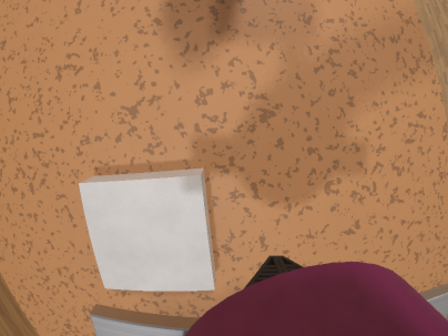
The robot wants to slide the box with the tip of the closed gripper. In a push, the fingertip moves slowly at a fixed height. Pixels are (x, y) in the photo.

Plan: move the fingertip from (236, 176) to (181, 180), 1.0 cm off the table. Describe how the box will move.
It slides, and turns counterclockwise by about 15° (seen from above).
